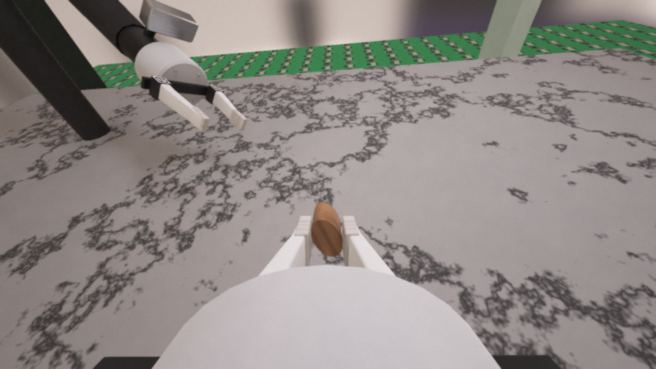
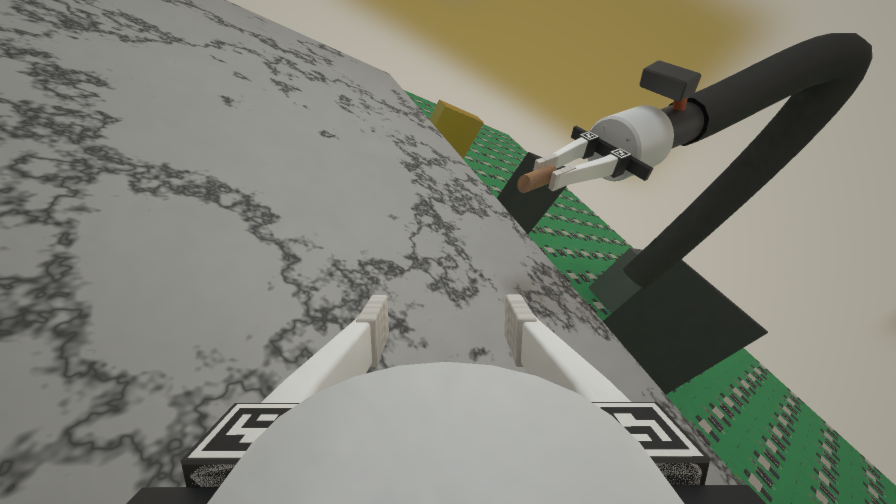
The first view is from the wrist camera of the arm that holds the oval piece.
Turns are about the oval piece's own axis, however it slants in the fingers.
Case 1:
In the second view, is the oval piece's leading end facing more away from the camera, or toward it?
toward

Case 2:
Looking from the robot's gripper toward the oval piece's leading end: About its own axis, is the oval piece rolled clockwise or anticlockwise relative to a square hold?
anticlockwise
